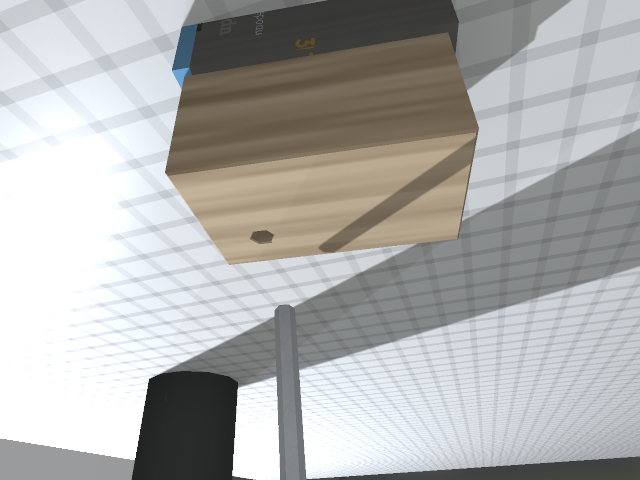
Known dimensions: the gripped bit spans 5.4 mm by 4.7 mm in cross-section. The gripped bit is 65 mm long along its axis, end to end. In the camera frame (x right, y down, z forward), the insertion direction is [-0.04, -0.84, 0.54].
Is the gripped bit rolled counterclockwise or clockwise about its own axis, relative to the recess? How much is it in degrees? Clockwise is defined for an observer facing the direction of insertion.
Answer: clockwise, 10 deg

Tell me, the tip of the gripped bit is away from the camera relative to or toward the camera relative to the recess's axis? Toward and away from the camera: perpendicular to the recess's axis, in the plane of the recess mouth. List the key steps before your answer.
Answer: Tip at (284, 308), recess at (262, 237)
Gap along the axis ≈ 9.2 mm
Pushed straight in, it lands at (284, 277)
Its miss has a component of 39.1 px away from the camera
Scale that way ≈ 2.01 px/mm
Offset = 39.1 / 2.01 = 19.5 mm
Answer: away

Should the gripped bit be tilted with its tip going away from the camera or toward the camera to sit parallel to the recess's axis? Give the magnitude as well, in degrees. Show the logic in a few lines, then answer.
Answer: If it were straight, the gripped bit would be seen about 66° from end-on
It's seen about 61° from end-on
Its back end leans 66 - 61 = 5° toward the camera, so its tip points away from the camera
Answer: toward, 5 deg

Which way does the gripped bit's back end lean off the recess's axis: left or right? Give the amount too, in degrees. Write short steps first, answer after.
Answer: Tip at (284, 308)
30 mm back along its center line: (290, 429)
If it were straight, that would be at (283, 432)
The difference has a component of 6.8 px right
At about 4.54 px/mm, that's 6.8 / 4.54 = 1.5 mm
Its back end leans asin(1.5 / 30) = 3° that way, so its tip points left
Answer: right, 3 deg

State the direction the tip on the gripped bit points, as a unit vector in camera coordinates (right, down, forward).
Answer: [-0.09, -0.79, 0.60]
